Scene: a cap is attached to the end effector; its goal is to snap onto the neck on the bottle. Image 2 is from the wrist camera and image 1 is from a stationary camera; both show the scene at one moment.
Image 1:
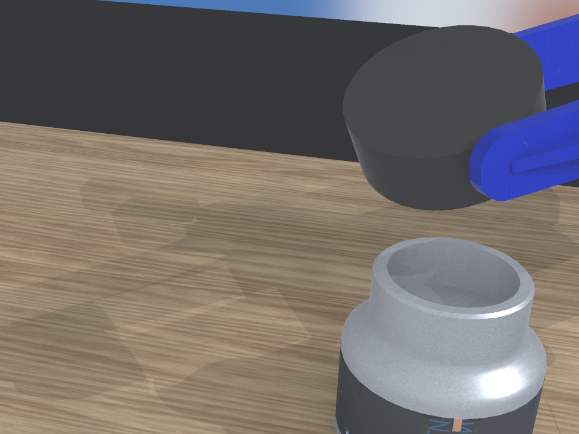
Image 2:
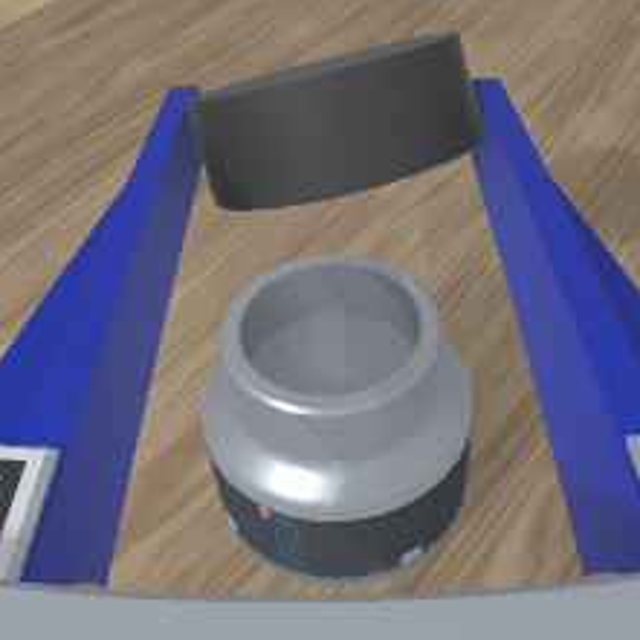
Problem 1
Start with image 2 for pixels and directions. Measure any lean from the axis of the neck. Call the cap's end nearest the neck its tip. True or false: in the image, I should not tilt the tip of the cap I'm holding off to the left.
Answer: False

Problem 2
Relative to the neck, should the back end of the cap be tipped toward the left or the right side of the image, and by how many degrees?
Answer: Toward the right side, 10.0 degrees

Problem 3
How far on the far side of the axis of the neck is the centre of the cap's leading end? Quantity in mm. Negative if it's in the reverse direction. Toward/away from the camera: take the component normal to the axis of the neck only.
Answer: 2

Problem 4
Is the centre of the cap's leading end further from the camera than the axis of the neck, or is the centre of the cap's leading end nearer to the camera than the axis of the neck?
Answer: Further

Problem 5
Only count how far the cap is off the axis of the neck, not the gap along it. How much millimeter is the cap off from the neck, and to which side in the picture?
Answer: 6 mm to the right

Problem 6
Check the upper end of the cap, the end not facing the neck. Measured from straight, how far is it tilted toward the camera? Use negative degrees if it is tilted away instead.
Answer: -27.5°

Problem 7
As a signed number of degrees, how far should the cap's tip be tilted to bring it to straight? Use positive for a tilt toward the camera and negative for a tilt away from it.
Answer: -27.5°
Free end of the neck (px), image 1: (452, 272)
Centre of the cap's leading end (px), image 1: (450, 141)
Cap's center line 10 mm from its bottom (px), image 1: (444, 112)
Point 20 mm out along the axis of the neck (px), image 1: (462, 207)
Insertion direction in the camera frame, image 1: [-0.03, 0.90, 0.43]
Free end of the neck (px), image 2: (329, 325)
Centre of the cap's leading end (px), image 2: (348, 167)
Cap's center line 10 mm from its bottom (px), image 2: (334, 113)
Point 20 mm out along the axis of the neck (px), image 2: (323, 251)
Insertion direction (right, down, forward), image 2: [0.07, 0.85, 0.53]
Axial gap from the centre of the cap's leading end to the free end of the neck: 37 mm
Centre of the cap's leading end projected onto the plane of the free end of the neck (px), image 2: (357, 315)
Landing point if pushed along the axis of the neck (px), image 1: (434, 264)
